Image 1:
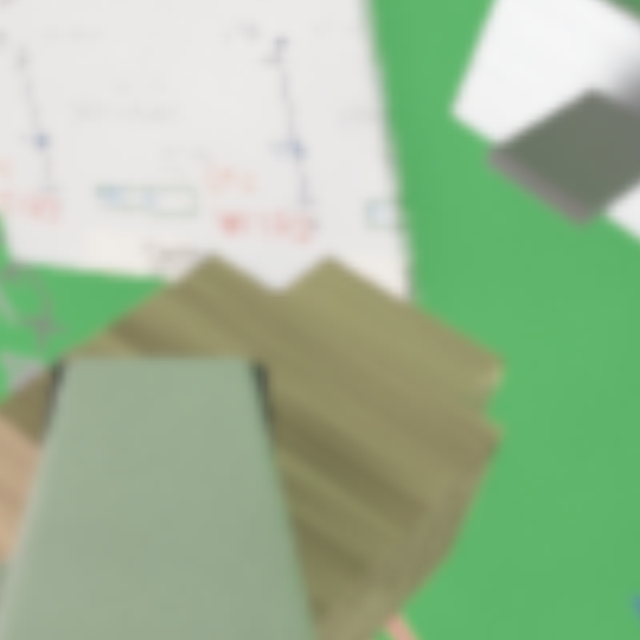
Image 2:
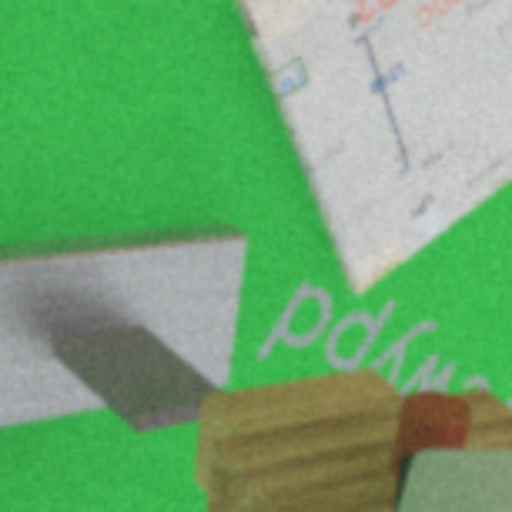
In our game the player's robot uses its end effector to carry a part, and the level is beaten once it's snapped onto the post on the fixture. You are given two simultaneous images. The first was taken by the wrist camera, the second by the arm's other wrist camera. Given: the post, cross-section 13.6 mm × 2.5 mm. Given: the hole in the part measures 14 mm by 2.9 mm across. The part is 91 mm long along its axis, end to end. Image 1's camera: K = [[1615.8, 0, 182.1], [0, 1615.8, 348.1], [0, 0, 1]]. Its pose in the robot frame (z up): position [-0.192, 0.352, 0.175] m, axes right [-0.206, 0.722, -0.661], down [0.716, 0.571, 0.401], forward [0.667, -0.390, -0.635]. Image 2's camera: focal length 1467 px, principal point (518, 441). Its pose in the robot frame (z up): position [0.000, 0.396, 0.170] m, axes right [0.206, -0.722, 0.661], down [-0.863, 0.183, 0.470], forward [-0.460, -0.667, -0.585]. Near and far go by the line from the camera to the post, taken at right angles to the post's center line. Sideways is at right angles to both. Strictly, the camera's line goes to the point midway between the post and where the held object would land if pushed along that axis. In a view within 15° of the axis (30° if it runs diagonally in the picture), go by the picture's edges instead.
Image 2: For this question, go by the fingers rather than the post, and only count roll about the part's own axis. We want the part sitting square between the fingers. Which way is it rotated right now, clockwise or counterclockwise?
Right now it's rotated clockwise, by 11.9°.
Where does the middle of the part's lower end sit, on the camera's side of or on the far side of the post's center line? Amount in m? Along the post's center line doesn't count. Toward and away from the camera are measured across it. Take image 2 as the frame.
0.0083 m to the camera's side
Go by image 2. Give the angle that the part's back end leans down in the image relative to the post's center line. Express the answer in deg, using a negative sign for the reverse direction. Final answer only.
3.8
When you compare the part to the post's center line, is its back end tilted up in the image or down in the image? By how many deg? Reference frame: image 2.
3.8 degrees down
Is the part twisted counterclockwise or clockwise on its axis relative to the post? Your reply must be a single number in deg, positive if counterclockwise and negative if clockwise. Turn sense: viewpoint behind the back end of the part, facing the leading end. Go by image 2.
2.1
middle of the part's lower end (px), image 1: (400, 344)
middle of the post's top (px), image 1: (535, 187)
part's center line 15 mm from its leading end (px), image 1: (325, 410)
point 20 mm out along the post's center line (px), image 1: (434, 252)
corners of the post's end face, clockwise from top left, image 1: (490, 146), (590, 211), (581, 229), (483, 163)
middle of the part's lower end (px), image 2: (285, 422)
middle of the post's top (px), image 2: (185, 415)
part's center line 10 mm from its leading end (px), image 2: (329, 466)
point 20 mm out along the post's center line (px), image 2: (272, 491)
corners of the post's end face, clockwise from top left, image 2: (138, 416), (231, 398), (229, 414), (137, 433)
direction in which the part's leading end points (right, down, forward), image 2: [-0.59, -0.49, 0.64]
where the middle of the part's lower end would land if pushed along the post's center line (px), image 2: (185, 341)
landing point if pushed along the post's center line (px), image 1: (511, 267)
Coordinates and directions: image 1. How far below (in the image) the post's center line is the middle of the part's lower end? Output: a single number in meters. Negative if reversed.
0.0060
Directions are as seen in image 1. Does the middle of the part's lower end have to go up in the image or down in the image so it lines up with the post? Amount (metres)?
0.0060 m up
